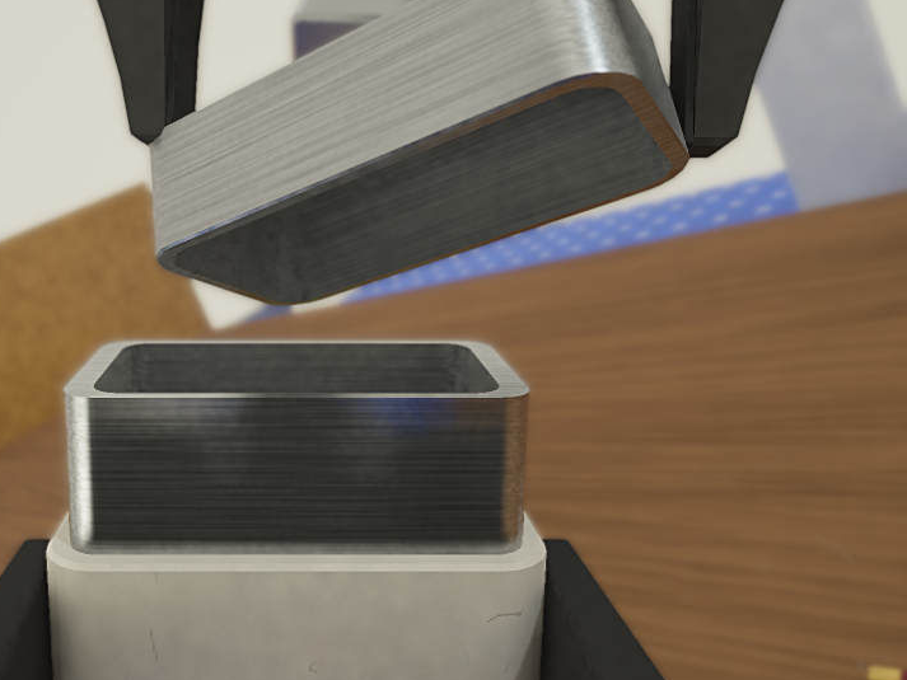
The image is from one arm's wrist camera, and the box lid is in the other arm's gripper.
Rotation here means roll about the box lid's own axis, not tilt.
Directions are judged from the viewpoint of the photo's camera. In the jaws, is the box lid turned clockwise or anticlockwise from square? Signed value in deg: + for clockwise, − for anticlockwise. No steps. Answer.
-25
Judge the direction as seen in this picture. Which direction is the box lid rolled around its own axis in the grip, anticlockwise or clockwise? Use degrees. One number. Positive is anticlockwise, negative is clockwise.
25
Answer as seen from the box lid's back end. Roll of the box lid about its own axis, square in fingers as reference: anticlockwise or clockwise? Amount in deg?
25 degrees clockwise
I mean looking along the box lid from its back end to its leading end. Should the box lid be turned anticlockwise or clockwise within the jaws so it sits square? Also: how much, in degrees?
25 degrees anticlockwise
